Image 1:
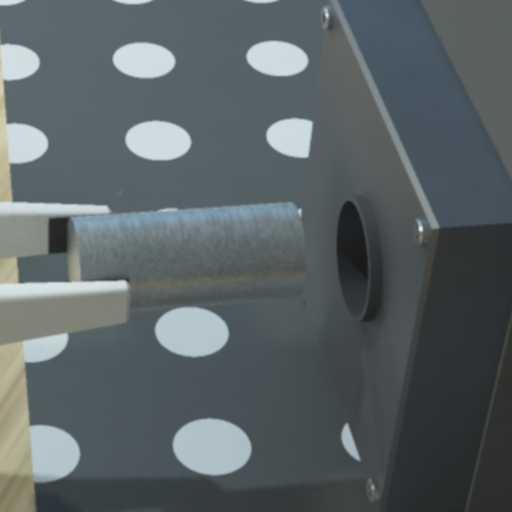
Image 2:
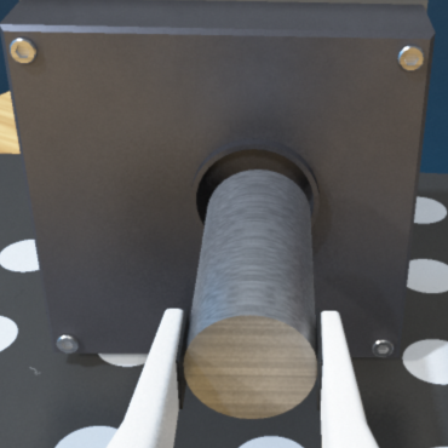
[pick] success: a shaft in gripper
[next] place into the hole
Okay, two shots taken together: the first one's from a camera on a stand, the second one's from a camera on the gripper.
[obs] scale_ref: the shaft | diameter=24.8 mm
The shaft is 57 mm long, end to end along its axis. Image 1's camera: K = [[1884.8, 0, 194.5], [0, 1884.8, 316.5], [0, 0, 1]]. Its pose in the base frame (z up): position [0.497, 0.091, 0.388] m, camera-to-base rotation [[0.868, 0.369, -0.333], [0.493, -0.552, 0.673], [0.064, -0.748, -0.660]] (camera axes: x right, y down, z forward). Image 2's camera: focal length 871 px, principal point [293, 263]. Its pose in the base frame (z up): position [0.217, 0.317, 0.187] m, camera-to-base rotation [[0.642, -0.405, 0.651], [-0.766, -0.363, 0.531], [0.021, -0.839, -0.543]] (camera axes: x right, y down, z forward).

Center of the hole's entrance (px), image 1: [352, 258]
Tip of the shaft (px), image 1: [294, 250]
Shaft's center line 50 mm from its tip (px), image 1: [101, 264]
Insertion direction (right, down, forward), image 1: [0.98, -0.08, 0.18]
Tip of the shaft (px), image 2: [258, 215]
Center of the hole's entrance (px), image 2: [255, 202]
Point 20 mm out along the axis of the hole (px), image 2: [252, 243]
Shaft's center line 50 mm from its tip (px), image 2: [251, 345]
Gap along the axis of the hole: 16 mm
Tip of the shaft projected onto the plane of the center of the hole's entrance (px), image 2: [260, 183]
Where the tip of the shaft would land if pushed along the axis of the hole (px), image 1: [356, 246]
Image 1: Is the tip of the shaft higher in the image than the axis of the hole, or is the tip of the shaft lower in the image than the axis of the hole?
Higher
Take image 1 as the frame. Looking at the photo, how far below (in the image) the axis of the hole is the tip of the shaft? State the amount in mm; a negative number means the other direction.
-3
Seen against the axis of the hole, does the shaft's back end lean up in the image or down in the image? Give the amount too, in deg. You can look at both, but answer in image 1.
0°
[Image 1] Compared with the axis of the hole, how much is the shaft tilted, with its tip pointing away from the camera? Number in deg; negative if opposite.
0
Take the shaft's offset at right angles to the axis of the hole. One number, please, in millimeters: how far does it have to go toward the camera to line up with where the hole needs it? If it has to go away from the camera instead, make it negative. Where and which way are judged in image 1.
-5 mm
